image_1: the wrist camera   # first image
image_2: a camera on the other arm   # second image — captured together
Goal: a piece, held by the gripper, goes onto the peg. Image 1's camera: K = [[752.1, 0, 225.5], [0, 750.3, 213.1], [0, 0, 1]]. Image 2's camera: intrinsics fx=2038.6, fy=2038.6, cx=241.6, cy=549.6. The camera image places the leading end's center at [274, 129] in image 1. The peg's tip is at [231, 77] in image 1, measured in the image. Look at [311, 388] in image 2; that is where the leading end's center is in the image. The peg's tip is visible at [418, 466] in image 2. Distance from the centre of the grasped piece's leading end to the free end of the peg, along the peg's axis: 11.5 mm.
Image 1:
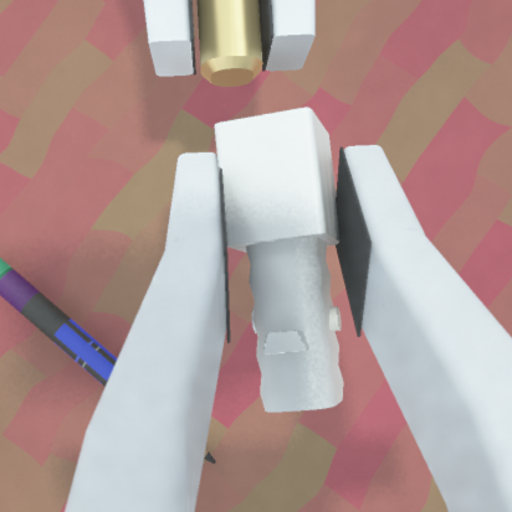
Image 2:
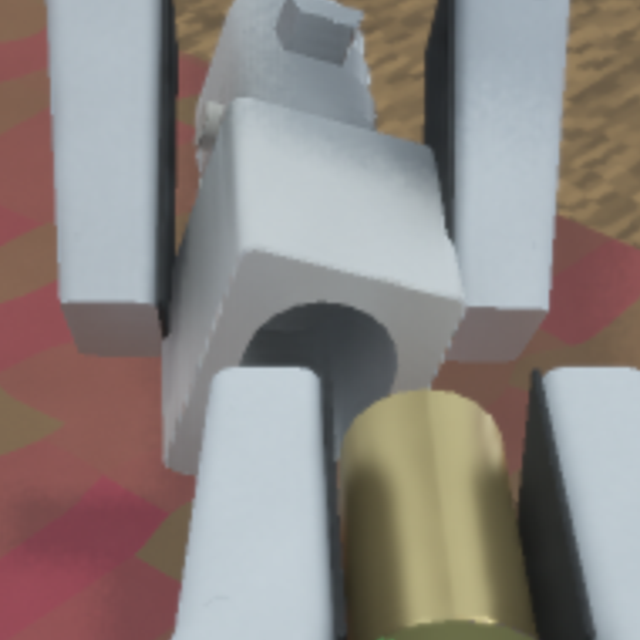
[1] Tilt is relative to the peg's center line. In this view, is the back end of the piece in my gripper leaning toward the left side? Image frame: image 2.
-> Yes
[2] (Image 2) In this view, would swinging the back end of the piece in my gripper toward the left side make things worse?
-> Yes
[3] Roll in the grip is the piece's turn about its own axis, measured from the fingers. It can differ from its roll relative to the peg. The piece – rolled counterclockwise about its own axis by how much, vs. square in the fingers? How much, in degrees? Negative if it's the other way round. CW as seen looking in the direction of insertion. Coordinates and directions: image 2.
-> +17.1
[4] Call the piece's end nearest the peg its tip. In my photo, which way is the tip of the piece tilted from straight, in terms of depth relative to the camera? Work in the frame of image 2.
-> Away from the camera
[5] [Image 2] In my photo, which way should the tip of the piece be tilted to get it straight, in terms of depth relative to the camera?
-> Toward the camera
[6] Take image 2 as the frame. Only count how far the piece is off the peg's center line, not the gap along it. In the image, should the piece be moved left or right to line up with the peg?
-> Right
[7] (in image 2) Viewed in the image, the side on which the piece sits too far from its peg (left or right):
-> Left
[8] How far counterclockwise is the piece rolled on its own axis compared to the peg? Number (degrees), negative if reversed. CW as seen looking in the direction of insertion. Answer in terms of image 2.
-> +17.6
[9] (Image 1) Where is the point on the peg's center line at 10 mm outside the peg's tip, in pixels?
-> [234, 124]
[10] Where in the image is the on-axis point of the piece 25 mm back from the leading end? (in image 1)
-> [287, 246]
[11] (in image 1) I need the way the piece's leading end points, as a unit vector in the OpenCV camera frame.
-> [-0.10, -0.98, 0.16]
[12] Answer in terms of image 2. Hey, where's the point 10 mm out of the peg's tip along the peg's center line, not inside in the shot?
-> [410, 396]
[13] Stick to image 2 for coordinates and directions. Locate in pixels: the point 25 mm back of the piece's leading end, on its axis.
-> [294, 229]
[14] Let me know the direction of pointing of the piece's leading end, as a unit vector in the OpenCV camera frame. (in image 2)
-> [0.04, 0.65, -0.76]
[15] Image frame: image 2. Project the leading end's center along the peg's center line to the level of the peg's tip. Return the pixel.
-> [314, 467]
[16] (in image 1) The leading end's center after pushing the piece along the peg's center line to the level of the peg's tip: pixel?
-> [270, 76]
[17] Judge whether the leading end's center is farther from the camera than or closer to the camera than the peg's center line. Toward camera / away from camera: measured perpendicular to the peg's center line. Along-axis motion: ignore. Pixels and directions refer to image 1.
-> Farther
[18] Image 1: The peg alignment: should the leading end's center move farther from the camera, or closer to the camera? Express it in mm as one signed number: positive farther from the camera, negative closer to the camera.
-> -0.7
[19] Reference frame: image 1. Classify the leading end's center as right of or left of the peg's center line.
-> Right
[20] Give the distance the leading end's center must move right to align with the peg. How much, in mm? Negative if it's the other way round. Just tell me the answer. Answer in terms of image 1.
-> -8.2
